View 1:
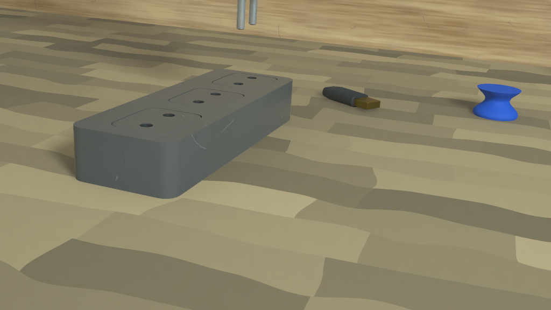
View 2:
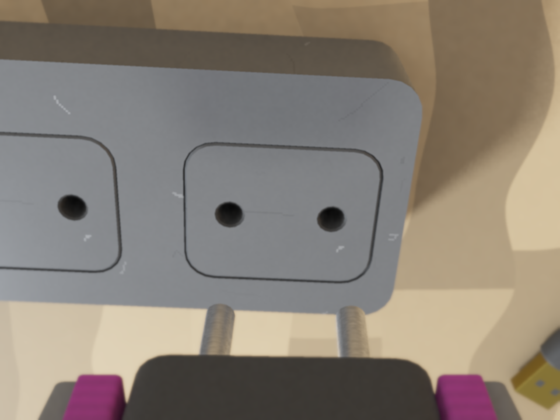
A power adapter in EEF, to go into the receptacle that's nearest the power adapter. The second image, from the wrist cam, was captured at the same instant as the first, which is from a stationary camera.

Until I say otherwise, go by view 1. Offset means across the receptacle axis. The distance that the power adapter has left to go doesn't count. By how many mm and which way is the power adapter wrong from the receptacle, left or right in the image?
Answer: 0.6 mm left
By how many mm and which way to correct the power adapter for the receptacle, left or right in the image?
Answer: 0.6 mm right
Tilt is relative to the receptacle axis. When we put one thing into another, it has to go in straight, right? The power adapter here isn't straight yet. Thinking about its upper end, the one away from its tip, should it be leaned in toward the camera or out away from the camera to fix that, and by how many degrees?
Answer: Out away from the camera, 2 degrees.
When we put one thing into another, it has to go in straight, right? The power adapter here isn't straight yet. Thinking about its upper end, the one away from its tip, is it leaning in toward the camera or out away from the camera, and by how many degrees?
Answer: In toward the camera, 2 degrees.
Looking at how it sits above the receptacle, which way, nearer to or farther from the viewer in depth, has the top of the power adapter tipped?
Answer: Toward the viewer
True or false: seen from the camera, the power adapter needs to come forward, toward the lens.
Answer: True
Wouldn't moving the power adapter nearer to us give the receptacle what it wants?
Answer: Yes
